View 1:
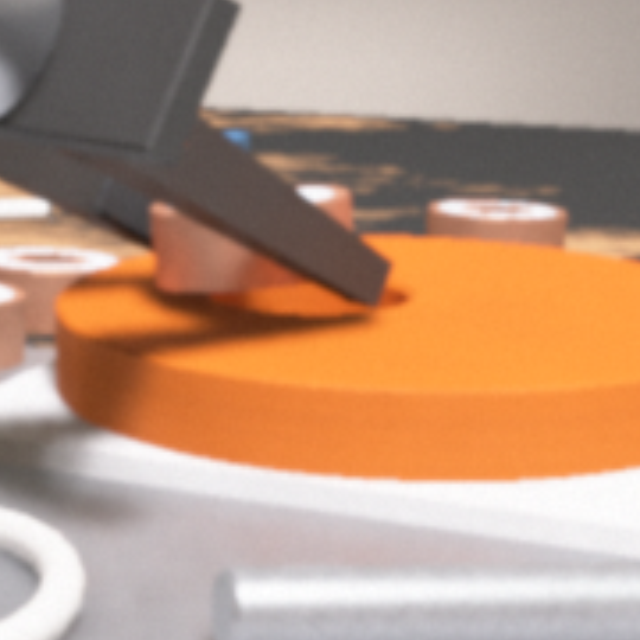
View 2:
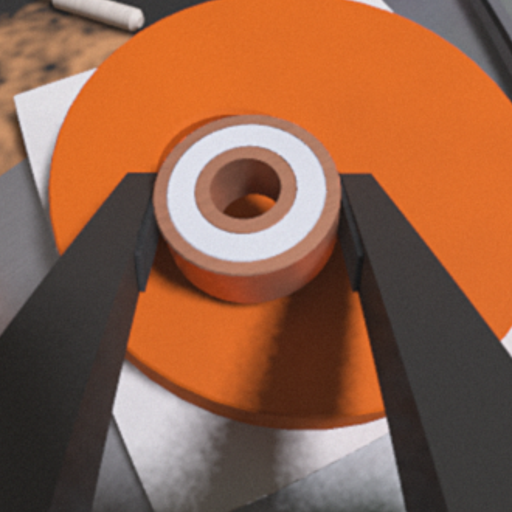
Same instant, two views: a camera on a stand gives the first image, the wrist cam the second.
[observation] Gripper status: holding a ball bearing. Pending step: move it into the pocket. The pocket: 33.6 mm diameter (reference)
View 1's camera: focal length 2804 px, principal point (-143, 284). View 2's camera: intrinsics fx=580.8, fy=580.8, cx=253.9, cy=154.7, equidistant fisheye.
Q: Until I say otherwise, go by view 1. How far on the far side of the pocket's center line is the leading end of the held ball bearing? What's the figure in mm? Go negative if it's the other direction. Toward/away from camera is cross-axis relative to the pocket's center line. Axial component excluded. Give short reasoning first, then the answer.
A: View 1: leading end at (255, 276), pocket at (308, 290)
View 2: leading end at (251, 222), pocket at (233, 171)
Let g be the gap along the axis, d the offset away from view 1's camera, and s the offset to the right in view 1
s ≈ -8.8 mm
In view 1 it looks 2.2 mm out along the axis: 0.98 g + 0.21 d = 2.2
In view 2 it looks 3.7 mm across the axis (right is positive): -0.73 d + 0.68 s = 3.7
Solving: g = 5.1 mm, d = -13.3 mm
=> -13.3
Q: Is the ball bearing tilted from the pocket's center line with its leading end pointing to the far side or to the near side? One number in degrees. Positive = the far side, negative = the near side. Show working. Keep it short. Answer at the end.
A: If it were straight, the ball bearing would be seen about 78° from end-on
It's seen about 82° from end-on
Its tail end leans 82 - 78 = 4° to the far side, so its leading end points to the near side
=> -4
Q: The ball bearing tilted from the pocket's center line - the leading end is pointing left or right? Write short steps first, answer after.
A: Leading end at (255, 276)
10 mm back along its center line: (250, 216)
If it were straight, that would be at (256, 216)
The difference has a component of 6.2 px left
At about 6.12 px/mm, that's 6.2 / 6.12 = 1.0 mm
Its tail end leans asin(1.0 / 10) = 6° that way, so its leading end points right
=> Right
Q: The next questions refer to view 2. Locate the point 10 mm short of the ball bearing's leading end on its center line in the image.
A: (246, 196)
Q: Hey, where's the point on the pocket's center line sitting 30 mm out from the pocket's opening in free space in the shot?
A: (235, 72)
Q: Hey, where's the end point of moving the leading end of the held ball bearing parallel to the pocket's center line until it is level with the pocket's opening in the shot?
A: (250, 235)
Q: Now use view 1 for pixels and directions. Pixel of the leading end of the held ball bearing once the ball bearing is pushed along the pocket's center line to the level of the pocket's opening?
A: (255, 306)
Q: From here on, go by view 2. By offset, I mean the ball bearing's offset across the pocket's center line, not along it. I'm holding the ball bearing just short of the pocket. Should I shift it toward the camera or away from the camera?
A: I should shift it away from the camera.
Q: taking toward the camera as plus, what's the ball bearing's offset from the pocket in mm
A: +15.4 mm
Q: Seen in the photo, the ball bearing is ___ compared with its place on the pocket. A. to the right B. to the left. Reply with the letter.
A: A
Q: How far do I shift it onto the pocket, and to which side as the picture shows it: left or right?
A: 4.1 mm to the left
